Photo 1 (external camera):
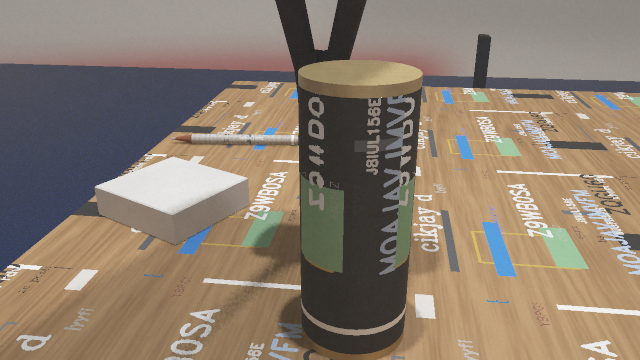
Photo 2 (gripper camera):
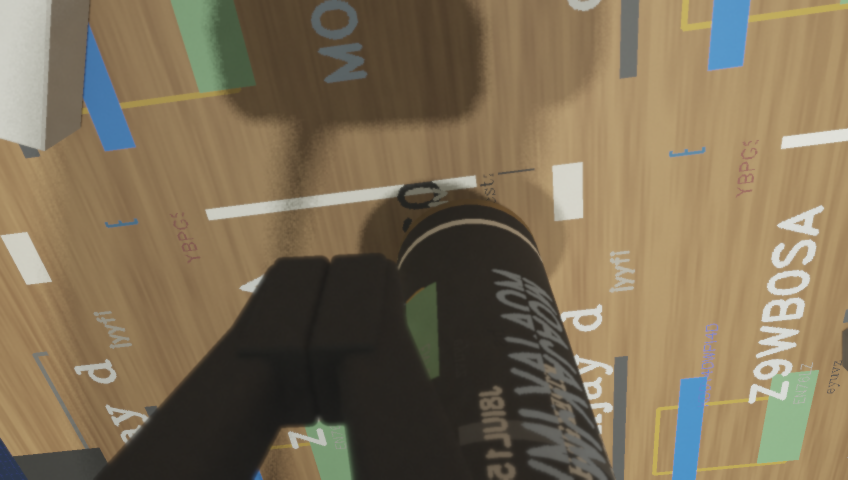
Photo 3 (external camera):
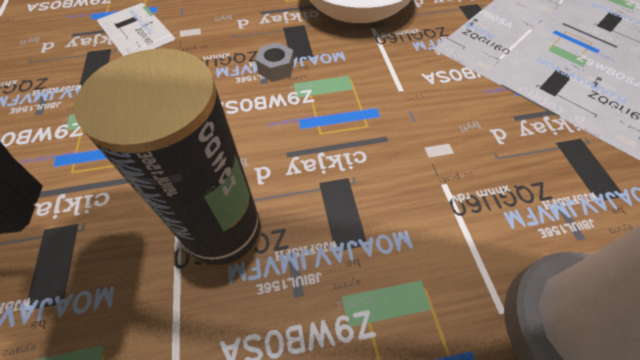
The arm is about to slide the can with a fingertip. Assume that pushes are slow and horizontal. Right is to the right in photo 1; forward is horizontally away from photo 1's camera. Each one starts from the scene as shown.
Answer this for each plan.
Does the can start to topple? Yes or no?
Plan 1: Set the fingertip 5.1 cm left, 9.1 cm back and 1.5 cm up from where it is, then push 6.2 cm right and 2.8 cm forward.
Yes
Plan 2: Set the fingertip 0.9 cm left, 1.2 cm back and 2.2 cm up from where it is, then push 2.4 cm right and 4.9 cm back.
Yes
